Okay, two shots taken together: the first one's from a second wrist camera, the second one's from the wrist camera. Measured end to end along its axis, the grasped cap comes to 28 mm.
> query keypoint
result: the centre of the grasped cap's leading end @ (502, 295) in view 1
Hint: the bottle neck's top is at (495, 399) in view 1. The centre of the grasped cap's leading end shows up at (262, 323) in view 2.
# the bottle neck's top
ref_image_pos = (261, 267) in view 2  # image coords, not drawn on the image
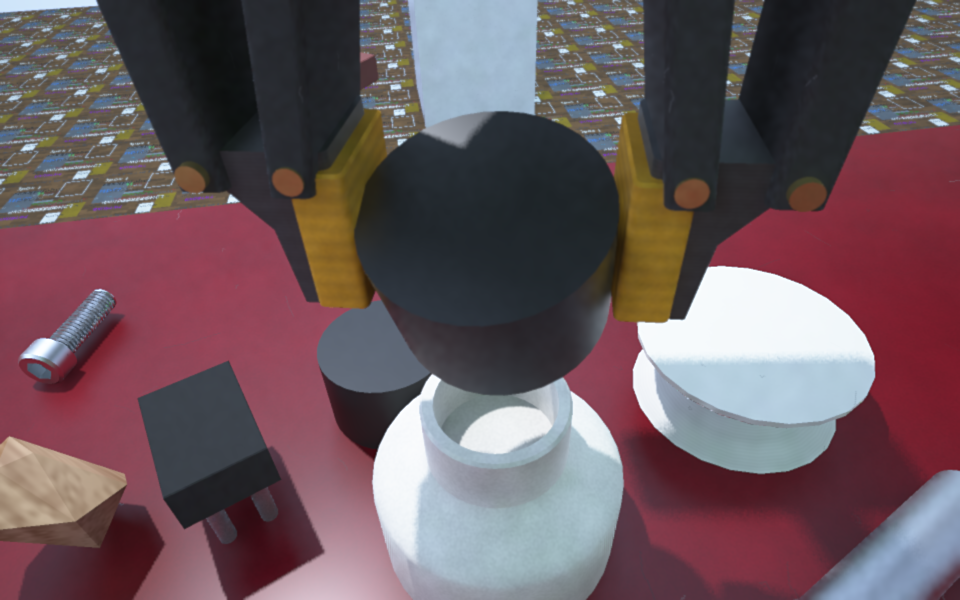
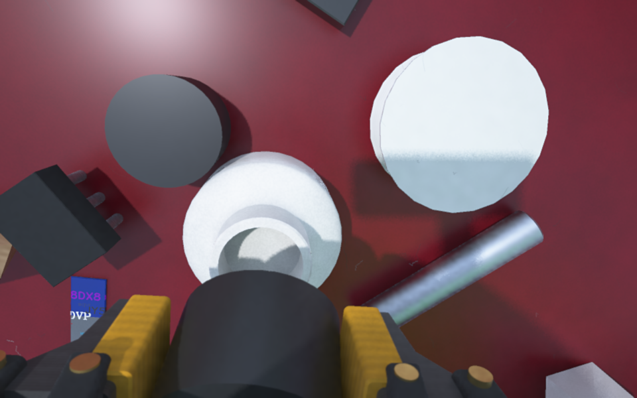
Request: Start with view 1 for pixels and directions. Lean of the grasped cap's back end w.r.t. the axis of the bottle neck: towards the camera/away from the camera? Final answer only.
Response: Towards
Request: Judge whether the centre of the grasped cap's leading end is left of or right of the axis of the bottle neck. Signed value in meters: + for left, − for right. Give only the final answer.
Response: -0.0018
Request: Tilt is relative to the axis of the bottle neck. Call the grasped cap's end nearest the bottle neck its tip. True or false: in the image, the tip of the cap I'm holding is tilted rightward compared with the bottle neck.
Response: True
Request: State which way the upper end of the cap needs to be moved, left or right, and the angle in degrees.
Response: Right, 6 degrees
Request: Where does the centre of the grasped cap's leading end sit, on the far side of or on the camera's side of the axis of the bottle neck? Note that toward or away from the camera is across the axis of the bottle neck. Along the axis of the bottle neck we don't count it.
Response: Camera's side
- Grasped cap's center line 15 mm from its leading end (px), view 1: (493, 253)
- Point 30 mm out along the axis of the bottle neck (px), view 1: (493, 302)
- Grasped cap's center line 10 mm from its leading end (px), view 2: (256, 357)
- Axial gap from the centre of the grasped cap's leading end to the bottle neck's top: 0.0327 m
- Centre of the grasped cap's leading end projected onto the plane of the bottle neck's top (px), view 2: (266, 269)
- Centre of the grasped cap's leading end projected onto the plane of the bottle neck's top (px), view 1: (503, 402)
